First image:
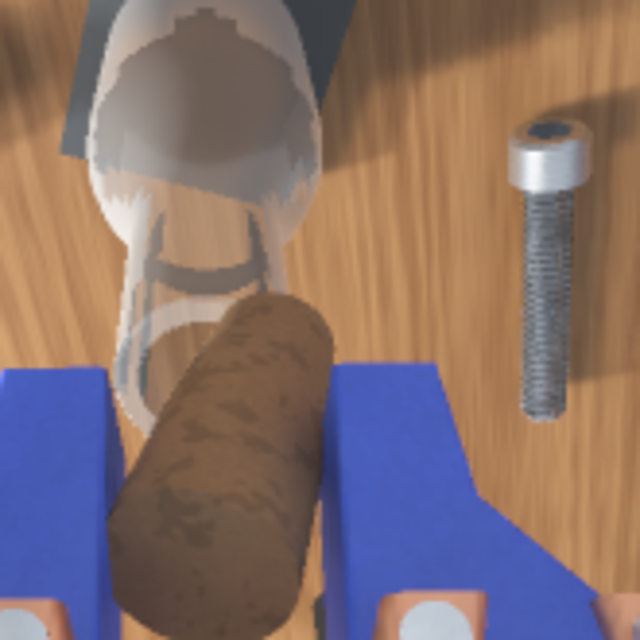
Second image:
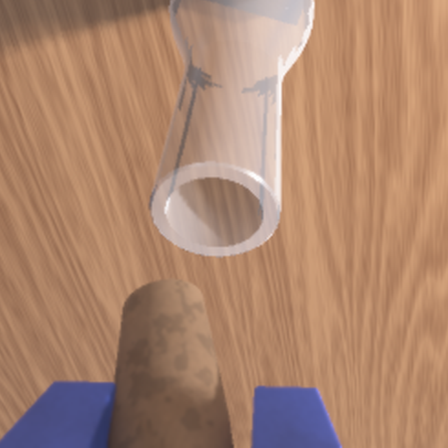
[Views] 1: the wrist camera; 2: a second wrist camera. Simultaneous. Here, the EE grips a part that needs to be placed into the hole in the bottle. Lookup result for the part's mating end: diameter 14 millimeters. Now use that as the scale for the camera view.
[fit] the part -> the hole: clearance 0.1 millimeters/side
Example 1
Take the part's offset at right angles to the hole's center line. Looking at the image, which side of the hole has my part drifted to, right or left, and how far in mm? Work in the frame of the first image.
Right, 6.8 mm

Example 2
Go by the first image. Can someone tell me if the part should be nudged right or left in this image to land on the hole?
It should be nudged left.

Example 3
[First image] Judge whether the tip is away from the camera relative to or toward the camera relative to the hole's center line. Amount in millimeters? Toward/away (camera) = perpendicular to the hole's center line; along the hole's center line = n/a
Toward, 8.9 mm

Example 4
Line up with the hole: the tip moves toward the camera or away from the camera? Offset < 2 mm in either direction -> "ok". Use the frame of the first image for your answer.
Away

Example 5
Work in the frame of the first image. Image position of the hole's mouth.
(206, 381)

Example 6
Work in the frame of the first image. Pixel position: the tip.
(274, 346)

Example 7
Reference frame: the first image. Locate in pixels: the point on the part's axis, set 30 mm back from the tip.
(203, 555)

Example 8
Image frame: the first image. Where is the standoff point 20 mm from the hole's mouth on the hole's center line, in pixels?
(207, 501)

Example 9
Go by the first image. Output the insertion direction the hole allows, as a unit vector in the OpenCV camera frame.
[-0.03, -0.60, 0.80]

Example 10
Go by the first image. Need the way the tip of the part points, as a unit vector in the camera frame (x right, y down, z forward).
[0.19, -0.59, 0.78]

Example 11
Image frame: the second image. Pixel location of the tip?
(163, 306)

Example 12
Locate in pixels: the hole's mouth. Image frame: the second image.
(214, 213)

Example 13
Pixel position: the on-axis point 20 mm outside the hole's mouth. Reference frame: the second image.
(195, 349)

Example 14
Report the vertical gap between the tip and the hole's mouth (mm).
8.5 mm

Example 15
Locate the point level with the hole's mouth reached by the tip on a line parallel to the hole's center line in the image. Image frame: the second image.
(173, 254)

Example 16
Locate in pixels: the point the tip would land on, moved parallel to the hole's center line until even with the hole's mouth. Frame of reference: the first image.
(270, 302)

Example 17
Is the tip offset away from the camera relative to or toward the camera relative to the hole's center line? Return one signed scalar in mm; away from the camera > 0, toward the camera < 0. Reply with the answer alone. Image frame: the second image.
10.0

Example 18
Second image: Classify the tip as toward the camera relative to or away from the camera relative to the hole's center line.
Away
